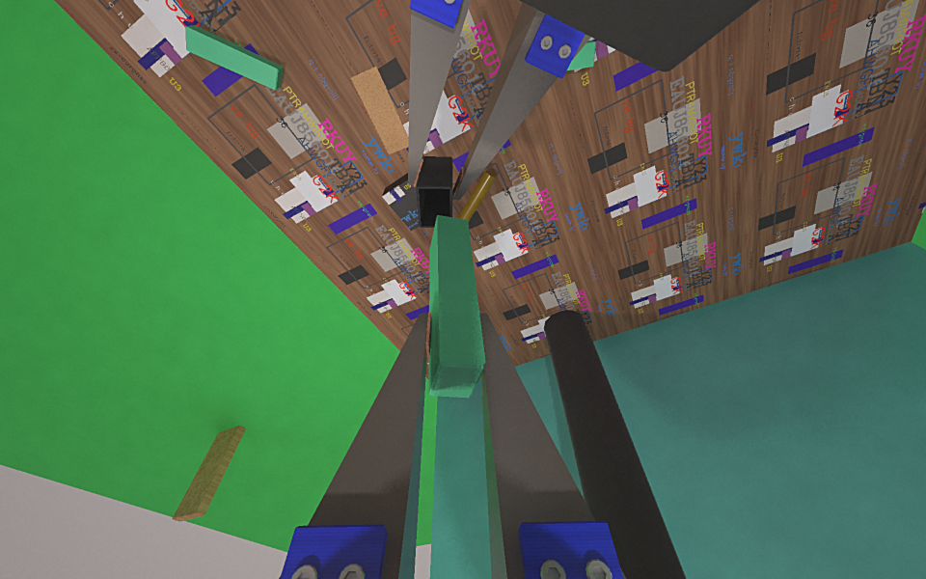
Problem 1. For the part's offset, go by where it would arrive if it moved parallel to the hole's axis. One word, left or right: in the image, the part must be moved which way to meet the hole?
left
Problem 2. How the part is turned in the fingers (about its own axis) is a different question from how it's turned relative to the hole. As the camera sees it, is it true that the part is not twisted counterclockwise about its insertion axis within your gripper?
Yes
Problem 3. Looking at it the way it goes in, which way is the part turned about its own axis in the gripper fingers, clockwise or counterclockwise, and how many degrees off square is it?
12° clockwise
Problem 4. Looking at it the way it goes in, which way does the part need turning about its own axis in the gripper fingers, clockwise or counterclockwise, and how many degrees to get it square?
12° counterclockwise
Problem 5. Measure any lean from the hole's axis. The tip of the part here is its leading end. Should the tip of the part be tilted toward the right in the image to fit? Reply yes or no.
yes
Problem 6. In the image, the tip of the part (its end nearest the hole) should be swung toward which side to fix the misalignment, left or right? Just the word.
right
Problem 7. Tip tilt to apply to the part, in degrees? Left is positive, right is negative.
-3°
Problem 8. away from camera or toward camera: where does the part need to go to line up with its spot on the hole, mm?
toward camera, 7.1 mm
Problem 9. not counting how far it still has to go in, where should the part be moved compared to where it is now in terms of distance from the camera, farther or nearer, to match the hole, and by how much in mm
nearer, 7.1 mm
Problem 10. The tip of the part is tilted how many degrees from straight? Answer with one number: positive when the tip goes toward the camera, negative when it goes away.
+4°
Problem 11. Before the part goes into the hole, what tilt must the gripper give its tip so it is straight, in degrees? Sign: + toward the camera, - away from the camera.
-4°
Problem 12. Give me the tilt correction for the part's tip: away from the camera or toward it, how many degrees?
Away from the camera, 4°
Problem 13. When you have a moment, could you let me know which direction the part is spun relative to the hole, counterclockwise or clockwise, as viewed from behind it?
Clockwise
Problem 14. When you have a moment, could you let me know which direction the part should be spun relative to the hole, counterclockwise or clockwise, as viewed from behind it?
Counterclockwise
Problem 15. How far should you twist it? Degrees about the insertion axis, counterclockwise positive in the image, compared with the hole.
+12
